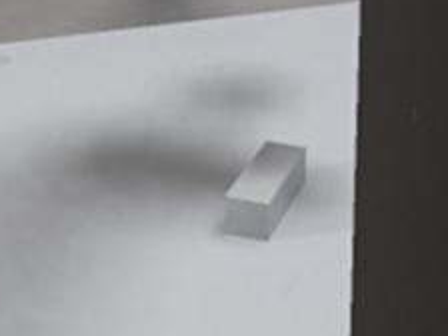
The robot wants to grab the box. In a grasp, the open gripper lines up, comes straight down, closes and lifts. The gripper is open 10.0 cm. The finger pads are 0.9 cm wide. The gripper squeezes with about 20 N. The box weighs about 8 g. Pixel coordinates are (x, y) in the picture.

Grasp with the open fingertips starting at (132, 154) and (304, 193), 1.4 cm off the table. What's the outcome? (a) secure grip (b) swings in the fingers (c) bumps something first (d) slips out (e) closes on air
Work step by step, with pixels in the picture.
Way in: clear.
The fingers overlap it by 0.8 cm from their tips.
Width at the pads: 2.2 cm
Once gripped, the pads press on it head-on.
Weight: about 8 g
Center of mass: (267, 189), 0.1 cm horizontally from the middle of where it's gripped
The pads can hold that.
Answer: a
